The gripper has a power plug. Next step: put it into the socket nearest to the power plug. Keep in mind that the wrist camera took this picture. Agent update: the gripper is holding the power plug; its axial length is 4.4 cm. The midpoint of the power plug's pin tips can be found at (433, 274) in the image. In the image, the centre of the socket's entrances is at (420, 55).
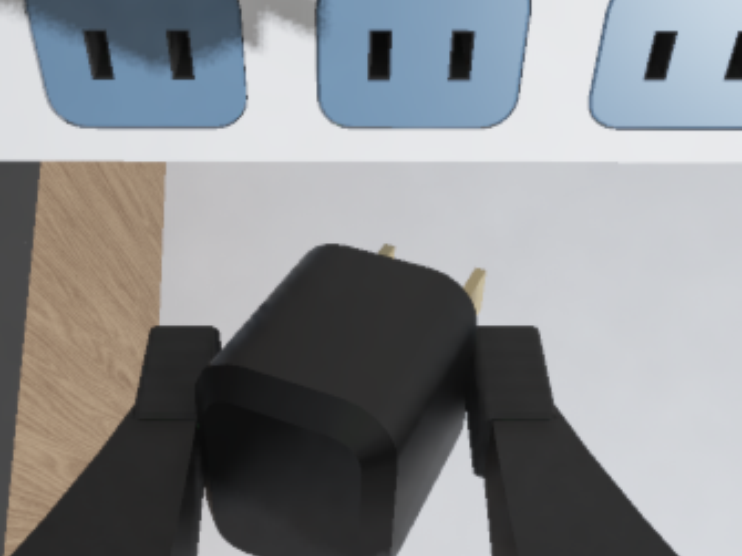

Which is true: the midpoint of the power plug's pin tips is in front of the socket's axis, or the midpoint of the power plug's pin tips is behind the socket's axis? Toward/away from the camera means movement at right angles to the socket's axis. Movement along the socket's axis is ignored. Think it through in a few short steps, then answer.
Leading end at (433, 274), socket at (420, 55)
Gap along the axis ≈ 41.0 mm
Pushed straight in, it lands at (417, 112)
Its miss has a component of 56.0 px away from the viewer
Scale that way ≈ 5.68 px/mm
Offset = 56.0 / 5.68 = 9.9 mm
=> Behind
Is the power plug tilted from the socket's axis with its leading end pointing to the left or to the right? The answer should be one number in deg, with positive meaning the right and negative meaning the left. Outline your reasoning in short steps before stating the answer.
Leading end at (433, 274)
30 mm back along its center line: (340, 413)
If it were straight, that would be at (451, 447)
The difference has a component of 106.3 px to the left
At about 8.94 px/mm, that's 106.3 / 8.94 = 11.9 mm
Its back end leans asin(11.9 / 30) = 23° that way, so its leading end points to the right
=> 23
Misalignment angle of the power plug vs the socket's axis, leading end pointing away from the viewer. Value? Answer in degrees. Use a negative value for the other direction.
9
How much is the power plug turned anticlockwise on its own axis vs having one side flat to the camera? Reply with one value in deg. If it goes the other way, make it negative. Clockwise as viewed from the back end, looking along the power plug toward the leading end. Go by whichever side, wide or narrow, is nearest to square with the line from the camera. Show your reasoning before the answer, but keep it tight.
Across its leading end, its midline runs from (384, 261) to (484, 288)
Square to the camera, that would run from (389, 245) to (478, 304)
So it's rolled about 23° anticlockwise
=> 23
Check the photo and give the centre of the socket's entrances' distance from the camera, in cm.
16.0 cm
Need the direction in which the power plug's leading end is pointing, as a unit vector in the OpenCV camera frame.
[0.41, -0.58, 0.70]
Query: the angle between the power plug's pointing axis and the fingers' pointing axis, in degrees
25°
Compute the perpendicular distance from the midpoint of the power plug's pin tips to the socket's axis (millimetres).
10.0 mm
